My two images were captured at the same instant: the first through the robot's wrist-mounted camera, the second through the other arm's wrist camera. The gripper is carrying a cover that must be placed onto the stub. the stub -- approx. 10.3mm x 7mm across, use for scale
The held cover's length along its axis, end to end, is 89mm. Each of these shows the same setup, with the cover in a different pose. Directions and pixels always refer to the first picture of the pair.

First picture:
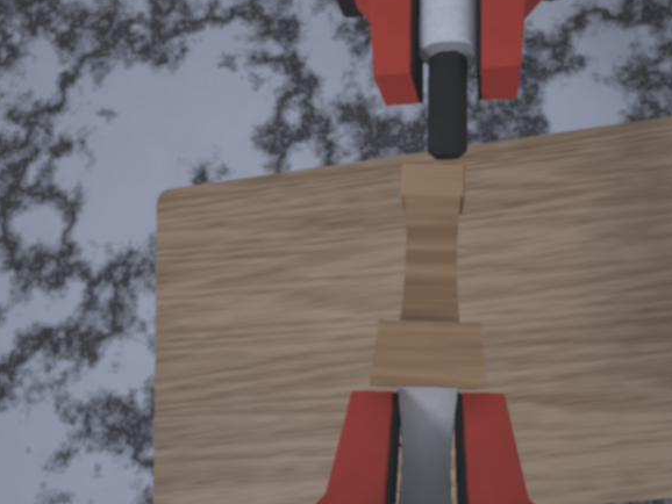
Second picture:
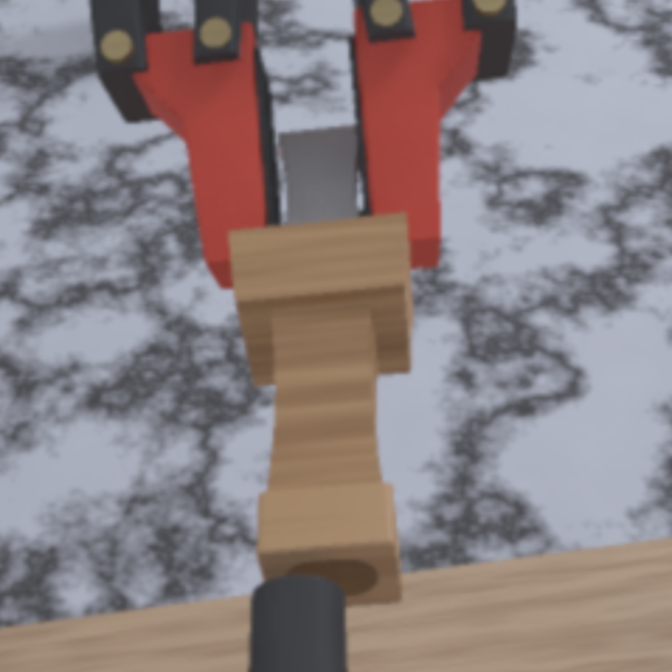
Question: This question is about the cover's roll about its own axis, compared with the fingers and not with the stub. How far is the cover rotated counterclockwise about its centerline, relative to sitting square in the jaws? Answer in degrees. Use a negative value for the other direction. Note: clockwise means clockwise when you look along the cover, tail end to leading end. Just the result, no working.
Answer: 0
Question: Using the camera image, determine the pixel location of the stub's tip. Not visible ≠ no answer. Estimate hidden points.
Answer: (446, 156)
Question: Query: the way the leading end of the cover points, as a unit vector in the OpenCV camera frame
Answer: [0.03, -0.97, 0.25]

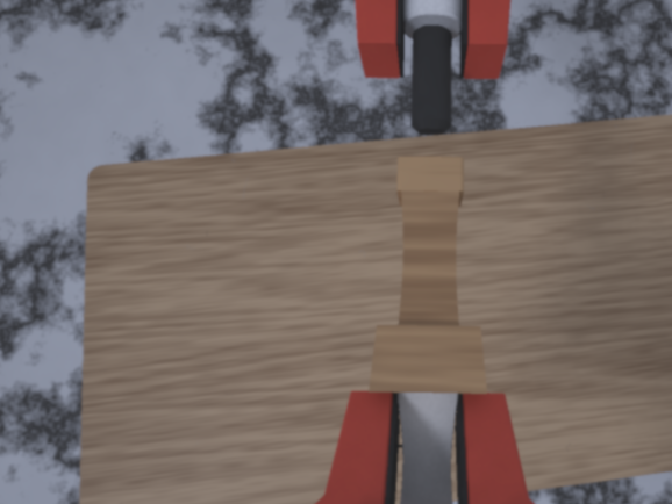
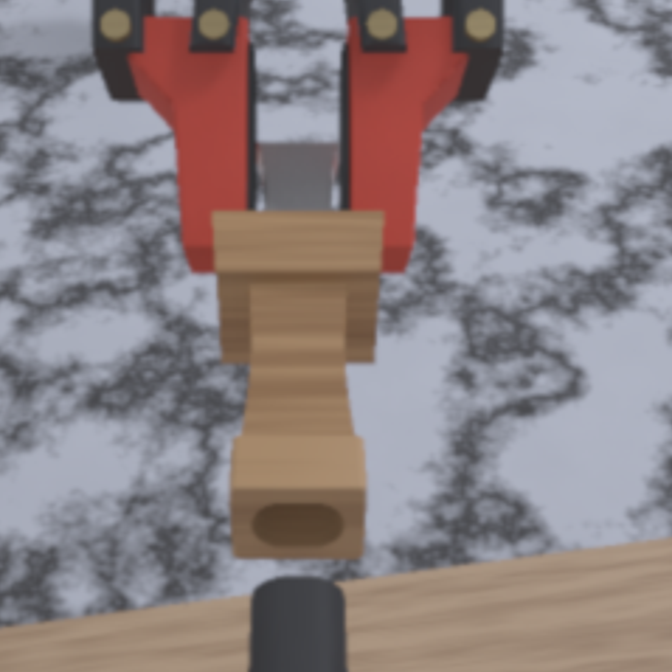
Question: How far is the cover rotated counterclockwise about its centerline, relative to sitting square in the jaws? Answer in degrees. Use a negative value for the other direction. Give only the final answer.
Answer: 0
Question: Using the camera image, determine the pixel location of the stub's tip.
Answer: (431, 131)
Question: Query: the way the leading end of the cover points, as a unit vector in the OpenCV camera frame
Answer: [0.01, -0.99, 0.15]

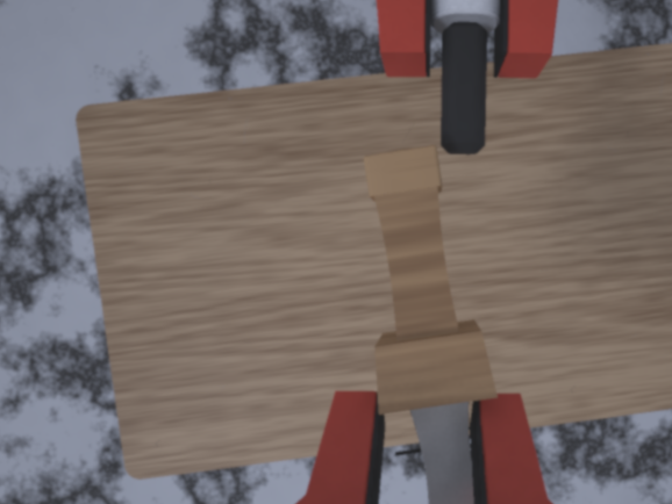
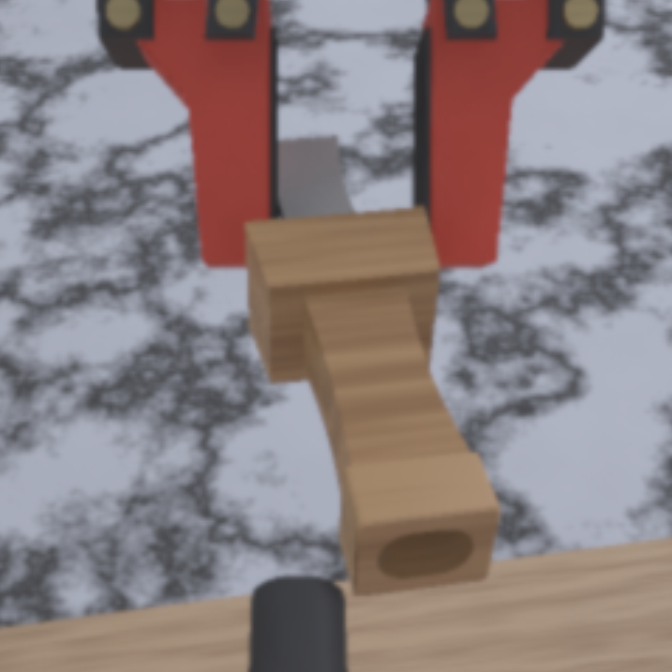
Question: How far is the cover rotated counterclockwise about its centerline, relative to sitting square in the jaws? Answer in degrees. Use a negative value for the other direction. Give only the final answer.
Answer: 0
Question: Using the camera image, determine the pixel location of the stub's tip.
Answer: (462, 153)
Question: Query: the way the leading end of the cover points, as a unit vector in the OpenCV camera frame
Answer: [-0.15, -0.99, -0.05]

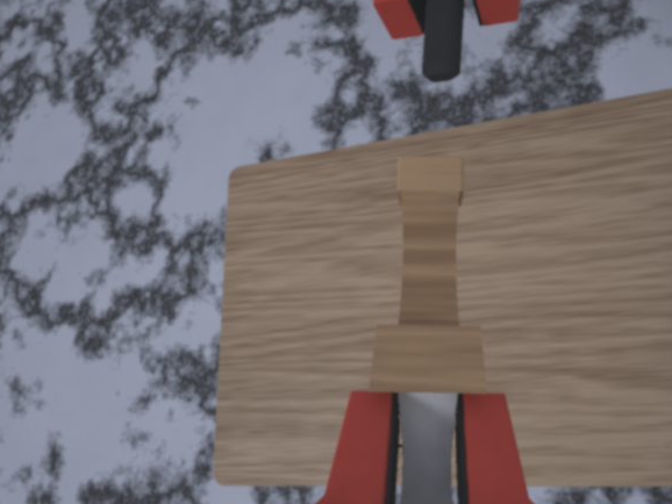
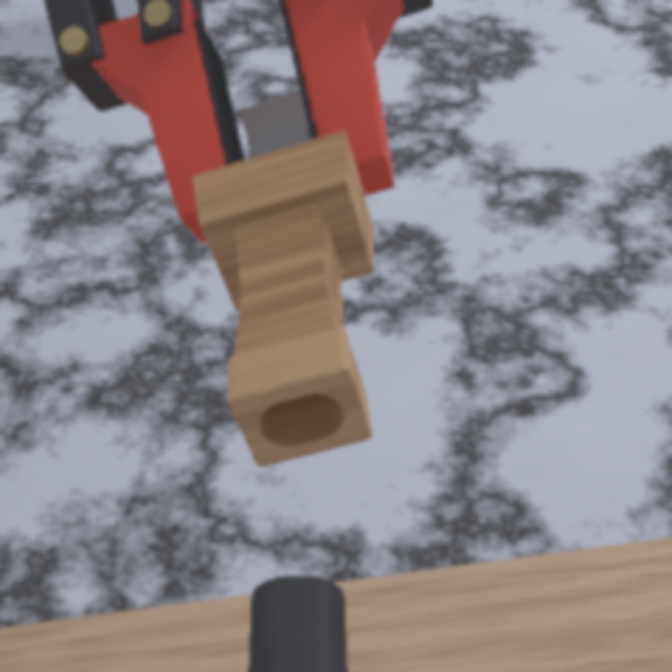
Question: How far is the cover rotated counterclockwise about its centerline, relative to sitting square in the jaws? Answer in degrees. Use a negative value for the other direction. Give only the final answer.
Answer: 0
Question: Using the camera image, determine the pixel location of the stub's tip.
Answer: (440, 77)
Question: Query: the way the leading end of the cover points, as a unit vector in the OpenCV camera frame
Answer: [0.01, -0.99, 0.15]
